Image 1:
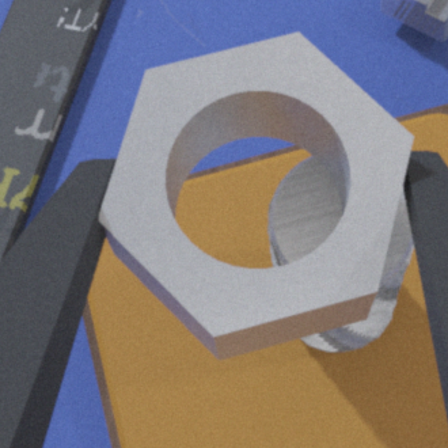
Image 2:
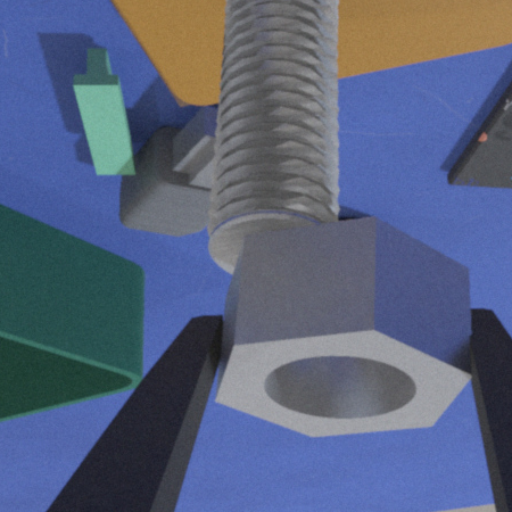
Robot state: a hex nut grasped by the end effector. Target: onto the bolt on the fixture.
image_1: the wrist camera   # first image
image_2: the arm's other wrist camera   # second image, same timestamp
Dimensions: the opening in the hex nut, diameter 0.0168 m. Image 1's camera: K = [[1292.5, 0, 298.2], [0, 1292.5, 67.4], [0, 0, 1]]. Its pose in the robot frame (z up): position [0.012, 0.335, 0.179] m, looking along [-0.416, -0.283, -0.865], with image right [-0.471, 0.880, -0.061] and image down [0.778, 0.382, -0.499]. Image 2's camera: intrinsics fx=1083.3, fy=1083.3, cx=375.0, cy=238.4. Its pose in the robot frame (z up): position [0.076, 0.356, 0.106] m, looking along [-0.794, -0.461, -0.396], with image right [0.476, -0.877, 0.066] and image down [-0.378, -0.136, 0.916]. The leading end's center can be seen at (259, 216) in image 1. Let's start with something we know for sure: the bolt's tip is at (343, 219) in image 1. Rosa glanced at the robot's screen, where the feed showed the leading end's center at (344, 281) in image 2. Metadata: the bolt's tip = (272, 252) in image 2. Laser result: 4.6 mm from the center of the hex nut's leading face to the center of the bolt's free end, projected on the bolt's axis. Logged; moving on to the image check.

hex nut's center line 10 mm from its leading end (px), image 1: (258, 188)
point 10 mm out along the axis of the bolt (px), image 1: (345, 194)
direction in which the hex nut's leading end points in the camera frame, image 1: [-0.02, 0.37, 0.93]
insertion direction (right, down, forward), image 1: [0.01, 0.34, 0.94]
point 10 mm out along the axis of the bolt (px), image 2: (269, 326)
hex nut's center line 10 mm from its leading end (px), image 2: (341, 359)
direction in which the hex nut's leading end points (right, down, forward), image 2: [0.02, -0.85, 0.53]
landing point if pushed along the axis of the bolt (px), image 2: (343, 248)
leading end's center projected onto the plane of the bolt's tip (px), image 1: (260, 227)
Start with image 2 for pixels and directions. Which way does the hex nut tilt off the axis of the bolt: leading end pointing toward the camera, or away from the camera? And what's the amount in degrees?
toward, 1°
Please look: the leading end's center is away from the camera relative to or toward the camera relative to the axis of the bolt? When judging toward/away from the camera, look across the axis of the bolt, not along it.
toward
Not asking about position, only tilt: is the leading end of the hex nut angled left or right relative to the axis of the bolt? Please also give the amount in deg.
right, 2°
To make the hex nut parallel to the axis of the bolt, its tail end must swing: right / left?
right
